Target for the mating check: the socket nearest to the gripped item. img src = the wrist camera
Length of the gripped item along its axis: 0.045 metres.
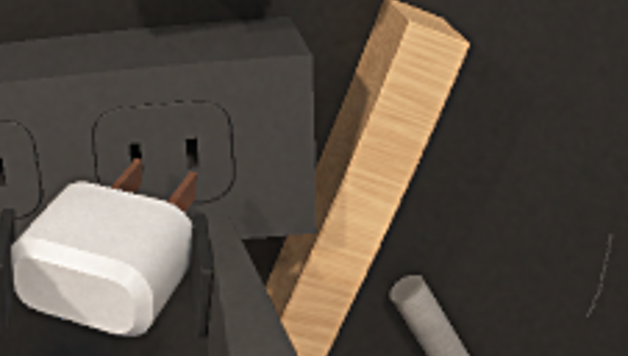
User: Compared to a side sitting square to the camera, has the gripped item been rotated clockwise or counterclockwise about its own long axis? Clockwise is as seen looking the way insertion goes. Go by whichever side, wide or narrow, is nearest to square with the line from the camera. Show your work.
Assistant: Across its tip, its midline runs from (136, 170) to (197, 184)
Square to the camera, that would run from (140, 156) to (192, 197)
So it's rolled about 31° counterclockwise
=> counterclockwise

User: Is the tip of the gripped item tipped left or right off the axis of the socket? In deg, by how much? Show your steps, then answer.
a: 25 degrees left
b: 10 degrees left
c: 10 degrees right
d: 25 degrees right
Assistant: Tip at (166, 177)
30 mm back along its center line: (107, 251)
If it were straight, that would be at (172, 241)
The difference has a component of 65.5 px left
At about 5.2 px/mm, that's 65.5 / 5.2 = 12.6 mm
Its rear end leans asin(12.6 / 30) = 25° that way, so its tip points right
=> d

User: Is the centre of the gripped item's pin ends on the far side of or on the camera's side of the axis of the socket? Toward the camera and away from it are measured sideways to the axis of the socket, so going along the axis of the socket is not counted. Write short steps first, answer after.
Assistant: Tip at (166, 177), socket at (164, 156)
Gap along the axis ≈ 9.1 mm
Pushed straight in, it lands at (164, 160)
Its miss has a component of 4.5 px away from the camera
Scale that way ≈ 4.1 px/mm
Offset = 4.5 / 4.1 = 1.1 mm
=> far side

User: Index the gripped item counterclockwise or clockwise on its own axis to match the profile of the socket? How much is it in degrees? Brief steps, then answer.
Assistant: Across its tip, its midline runs from (136, 170) to (197, 184)
Matched to the socket, that would run from (136, 173) to (196, 180)
So it's rolled about 7° clockwise
=> counterclockwise, 7 degrees

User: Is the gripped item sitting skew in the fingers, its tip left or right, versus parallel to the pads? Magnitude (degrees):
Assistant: right, 24 degrees
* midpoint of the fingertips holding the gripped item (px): (103, 242)
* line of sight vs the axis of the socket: 23 degrees
